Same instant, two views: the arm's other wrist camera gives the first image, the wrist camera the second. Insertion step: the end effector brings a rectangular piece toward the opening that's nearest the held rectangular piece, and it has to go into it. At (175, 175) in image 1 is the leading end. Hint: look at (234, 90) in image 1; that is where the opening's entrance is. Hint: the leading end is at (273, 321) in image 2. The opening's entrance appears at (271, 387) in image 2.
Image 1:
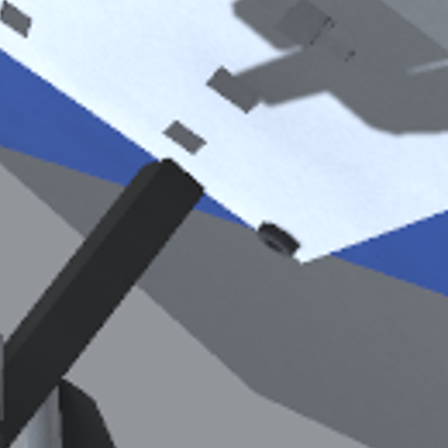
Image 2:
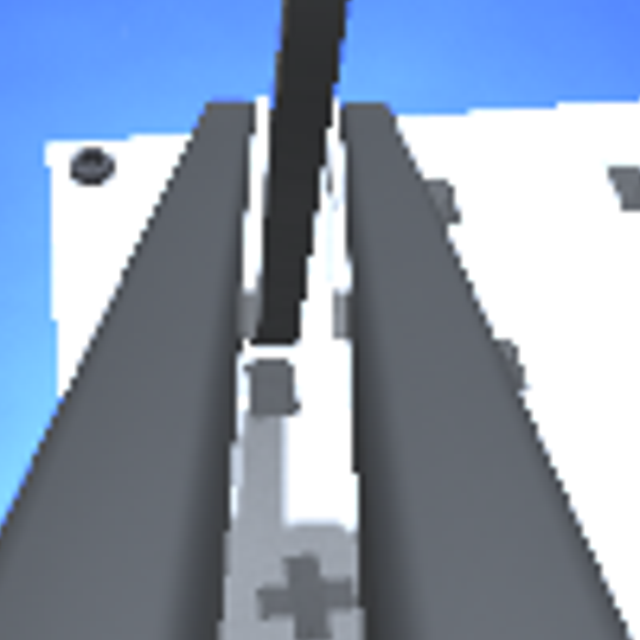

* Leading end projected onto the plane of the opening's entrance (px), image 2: (271, 387)
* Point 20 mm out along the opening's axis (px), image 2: (275, 267)
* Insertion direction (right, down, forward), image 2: [-0.03, 0.73, 0.68]
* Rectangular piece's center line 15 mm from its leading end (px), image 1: (90, 286)
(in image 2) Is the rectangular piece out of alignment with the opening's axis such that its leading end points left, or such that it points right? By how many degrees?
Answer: Left, 3°
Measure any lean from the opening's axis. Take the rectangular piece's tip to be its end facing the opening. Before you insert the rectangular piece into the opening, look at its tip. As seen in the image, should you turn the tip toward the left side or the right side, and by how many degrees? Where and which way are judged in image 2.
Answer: The right side, 3 degrees
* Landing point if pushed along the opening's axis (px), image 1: (234, 90)
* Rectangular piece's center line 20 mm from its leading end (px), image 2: (290, 194)
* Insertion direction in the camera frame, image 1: [0.57, -0.82, 0.05]
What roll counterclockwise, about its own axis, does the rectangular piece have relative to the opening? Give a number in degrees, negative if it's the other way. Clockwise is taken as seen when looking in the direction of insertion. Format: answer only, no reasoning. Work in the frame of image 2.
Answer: -9
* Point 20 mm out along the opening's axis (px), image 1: (130, 241)
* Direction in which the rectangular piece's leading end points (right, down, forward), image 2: [-0.09, 0.71, 0.70]
